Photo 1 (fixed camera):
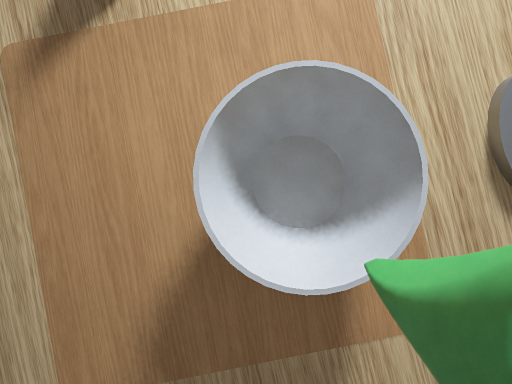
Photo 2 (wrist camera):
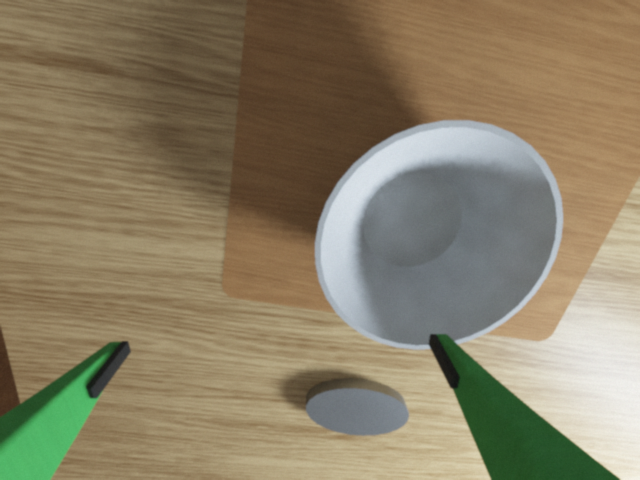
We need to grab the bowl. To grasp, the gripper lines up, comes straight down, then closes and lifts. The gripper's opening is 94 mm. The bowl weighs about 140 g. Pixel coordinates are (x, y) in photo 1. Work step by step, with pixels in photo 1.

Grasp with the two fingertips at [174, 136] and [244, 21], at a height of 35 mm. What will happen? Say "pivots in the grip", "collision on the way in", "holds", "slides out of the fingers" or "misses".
Way in: clear.
Between the pads: nothing. They close 17 mm to the side of it.
Answer: misses
